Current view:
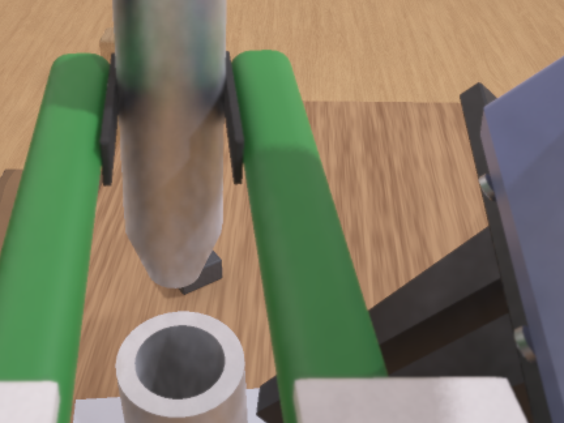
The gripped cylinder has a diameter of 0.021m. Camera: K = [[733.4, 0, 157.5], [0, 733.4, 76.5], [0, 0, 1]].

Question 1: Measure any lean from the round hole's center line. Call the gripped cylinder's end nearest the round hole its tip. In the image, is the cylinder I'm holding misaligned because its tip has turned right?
No
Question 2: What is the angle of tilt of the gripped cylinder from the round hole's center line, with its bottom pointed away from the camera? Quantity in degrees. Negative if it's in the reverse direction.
-1
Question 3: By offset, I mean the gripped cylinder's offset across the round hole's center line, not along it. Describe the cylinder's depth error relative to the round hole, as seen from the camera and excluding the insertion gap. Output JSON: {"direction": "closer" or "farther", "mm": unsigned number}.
{"direction": "farther", "mm": 2.9}
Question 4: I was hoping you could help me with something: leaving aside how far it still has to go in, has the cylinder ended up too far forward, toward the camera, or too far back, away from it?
back
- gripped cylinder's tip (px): (174, 269)
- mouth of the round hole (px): (179, 360)
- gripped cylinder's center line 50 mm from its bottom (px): (170, 69)
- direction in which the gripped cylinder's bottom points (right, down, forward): [0.02, 0.89, 0.46]
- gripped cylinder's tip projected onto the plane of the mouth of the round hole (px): (183, 350)
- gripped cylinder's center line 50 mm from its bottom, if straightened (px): (152, 73)
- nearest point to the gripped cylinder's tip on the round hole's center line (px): (170, 279)
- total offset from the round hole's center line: 3.1 mm
